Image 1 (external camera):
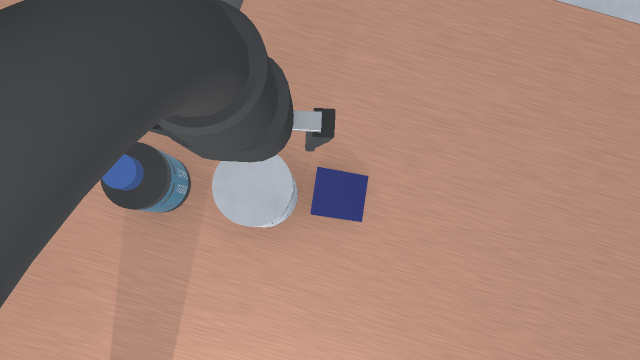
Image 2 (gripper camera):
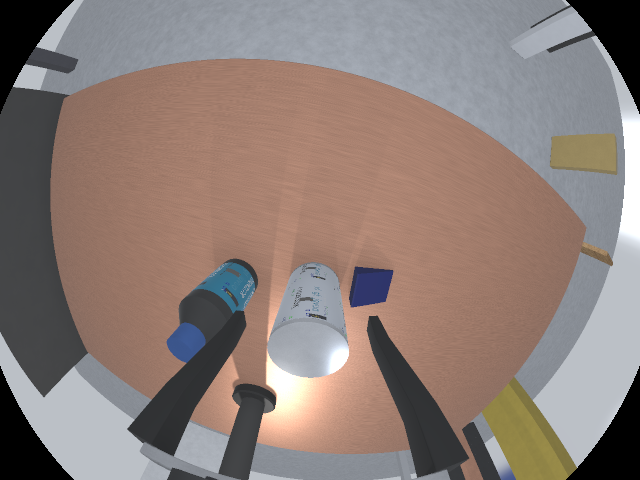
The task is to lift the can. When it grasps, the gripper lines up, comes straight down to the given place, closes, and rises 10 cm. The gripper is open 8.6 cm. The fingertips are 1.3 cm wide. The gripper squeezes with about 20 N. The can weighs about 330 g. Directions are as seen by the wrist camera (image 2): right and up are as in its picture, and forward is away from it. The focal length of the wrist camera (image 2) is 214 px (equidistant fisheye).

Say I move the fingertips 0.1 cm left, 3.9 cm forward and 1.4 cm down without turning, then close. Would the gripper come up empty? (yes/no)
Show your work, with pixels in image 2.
Open fingertips: (259, 318) and (356, 321)
Their height above the table: 9.4 cm
Way in: clear.
The fingers overlap it by 2.8 cm from their tips.
Width at the pads: 6.3 cm
Once gripped, the pads press on it about 10° from head-on.
Weight: about 330 g
Center of mass: (311, 312), 1.3 cm horizontally from the middle of where it's gripped
The pads can hold that.
Answer: no

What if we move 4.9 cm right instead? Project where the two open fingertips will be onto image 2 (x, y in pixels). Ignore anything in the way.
(314, 321) and (430, 317)

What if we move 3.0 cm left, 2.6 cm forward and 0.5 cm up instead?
(223, 300) and (324, 307)

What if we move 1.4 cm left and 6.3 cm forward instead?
(253, 295) and (339, 299)

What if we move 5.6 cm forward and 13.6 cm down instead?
(274, 404) and (348, 407)
